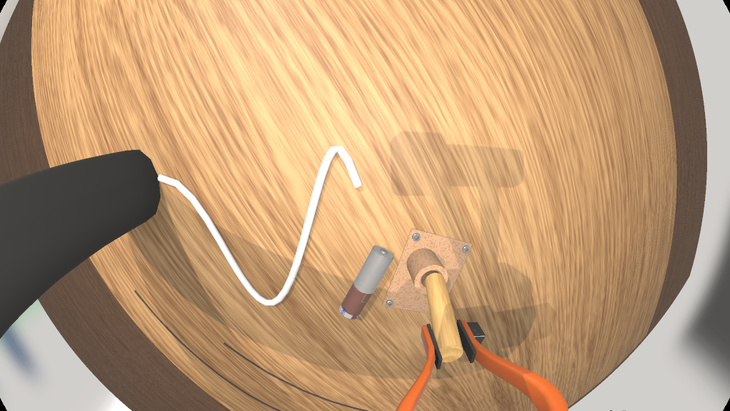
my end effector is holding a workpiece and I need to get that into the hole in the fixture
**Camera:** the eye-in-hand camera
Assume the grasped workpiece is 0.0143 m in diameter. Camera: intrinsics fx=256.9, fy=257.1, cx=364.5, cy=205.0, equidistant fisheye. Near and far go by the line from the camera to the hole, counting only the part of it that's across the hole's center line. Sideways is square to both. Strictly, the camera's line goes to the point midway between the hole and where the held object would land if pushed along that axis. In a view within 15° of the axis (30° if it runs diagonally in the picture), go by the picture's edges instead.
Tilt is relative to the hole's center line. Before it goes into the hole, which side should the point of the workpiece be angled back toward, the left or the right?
It should be angled back toward the left.
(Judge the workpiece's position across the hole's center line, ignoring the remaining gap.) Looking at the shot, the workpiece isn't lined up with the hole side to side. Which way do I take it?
Left
